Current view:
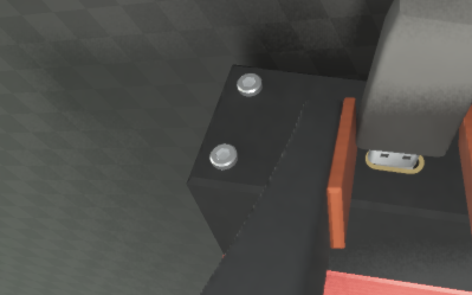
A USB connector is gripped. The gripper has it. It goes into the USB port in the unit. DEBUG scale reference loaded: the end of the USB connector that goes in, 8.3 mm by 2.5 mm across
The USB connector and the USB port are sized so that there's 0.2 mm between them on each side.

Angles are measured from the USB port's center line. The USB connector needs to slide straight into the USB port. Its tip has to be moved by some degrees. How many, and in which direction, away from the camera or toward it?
3 degrees, toward the camera.
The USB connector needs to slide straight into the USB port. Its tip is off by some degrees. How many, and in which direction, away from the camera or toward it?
3 degrees, away from the camera.
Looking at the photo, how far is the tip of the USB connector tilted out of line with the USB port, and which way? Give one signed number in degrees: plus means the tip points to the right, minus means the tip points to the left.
-12°
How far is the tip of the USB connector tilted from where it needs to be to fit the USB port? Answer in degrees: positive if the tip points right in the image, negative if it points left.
-12°
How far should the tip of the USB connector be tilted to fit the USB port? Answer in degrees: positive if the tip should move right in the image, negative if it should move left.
+12°
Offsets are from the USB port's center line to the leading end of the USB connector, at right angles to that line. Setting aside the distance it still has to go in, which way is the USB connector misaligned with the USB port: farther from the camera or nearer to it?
Nearer
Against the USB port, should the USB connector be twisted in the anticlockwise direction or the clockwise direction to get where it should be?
clockwise
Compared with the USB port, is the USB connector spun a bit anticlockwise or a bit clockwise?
anticlockwise
